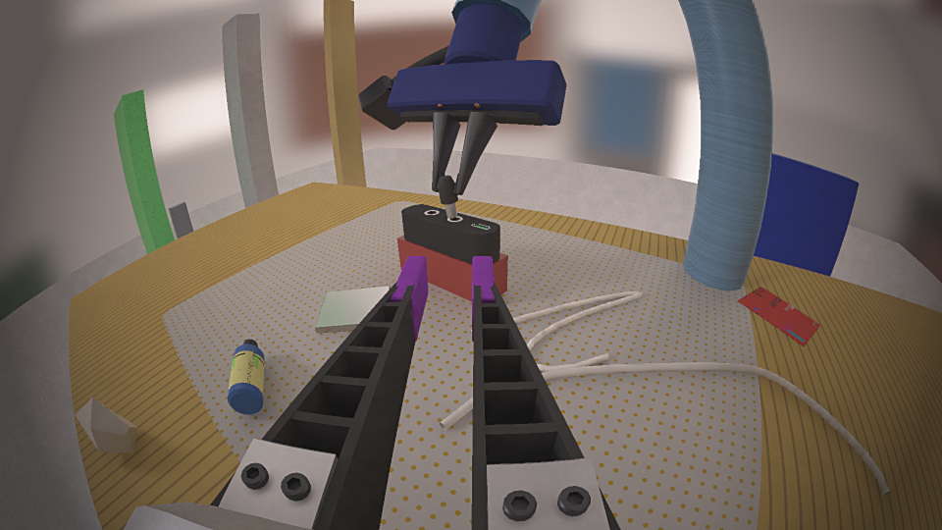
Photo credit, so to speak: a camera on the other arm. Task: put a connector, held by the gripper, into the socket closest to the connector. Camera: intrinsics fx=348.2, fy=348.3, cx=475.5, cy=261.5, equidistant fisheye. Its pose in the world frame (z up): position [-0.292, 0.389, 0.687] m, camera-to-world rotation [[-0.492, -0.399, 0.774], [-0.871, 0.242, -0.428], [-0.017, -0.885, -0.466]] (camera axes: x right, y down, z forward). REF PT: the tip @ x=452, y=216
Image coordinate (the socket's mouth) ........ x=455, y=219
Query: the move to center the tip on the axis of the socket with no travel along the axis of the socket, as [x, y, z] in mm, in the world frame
[2.1, -3.4, 0.0]
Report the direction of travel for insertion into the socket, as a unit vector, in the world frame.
[0.00, 0.00, -1.00]
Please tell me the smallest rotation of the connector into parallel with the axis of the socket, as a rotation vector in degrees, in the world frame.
[7, -1, 0]
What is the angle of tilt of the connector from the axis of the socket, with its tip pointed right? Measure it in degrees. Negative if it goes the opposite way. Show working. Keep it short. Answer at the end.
Tip at x=452, y=216
30 mm back along its center line: x=446, y=182
If it were straight, that would be at x=450, y=181
The difference has a component of 4.8 px left
At about 1.27 px/mm, that's 4.8 / 1.27 = 3.8 mm
Its tail end leans asin(3.8 / 30) = 7° that way, so its tip points right
Final answer: +7
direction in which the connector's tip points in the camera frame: [0.14, 0.86, 0.50]
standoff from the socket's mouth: 3.2 mm
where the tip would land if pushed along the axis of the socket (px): x=452, y=220
